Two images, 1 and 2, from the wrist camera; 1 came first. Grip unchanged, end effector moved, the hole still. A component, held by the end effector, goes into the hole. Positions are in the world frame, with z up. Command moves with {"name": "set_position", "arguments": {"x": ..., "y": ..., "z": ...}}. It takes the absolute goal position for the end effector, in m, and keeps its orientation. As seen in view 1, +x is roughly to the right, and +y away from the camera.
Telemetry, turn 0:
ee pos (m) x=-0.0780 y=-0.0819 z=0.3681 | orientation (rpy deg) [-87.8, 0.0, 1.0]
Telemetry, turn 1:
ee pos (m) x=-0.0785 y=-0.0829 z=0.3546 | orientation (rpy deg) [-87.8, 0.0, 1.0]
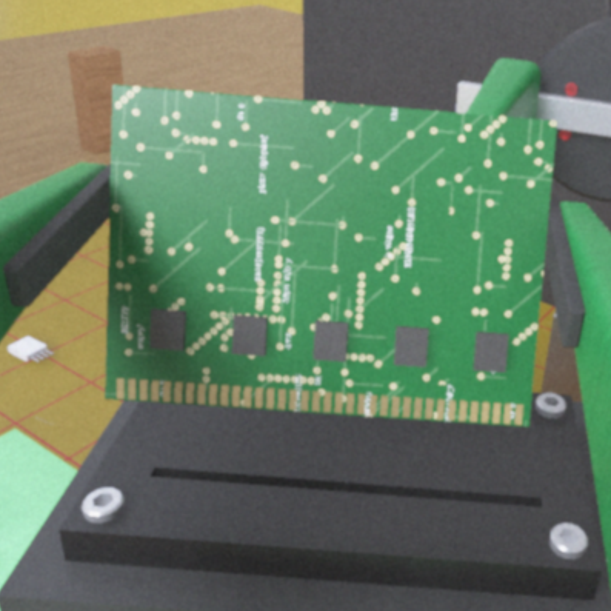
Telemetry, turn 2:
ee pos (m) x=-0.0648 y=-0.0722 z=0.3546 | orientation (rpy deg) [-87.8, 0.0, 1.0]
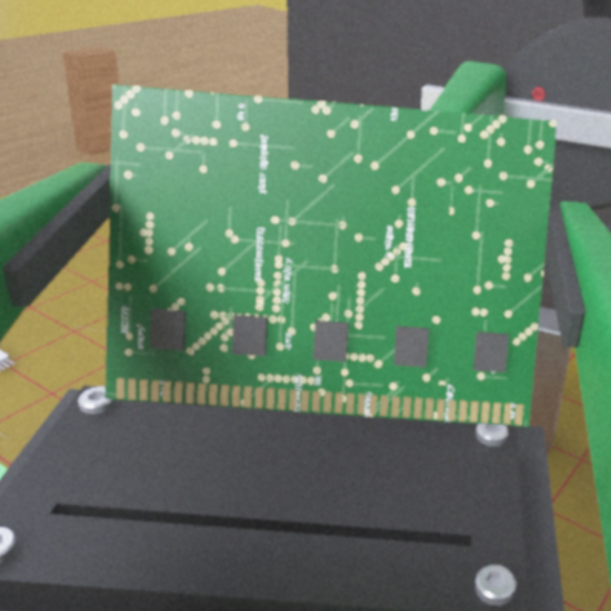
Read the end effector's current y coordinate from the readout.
-0.0722
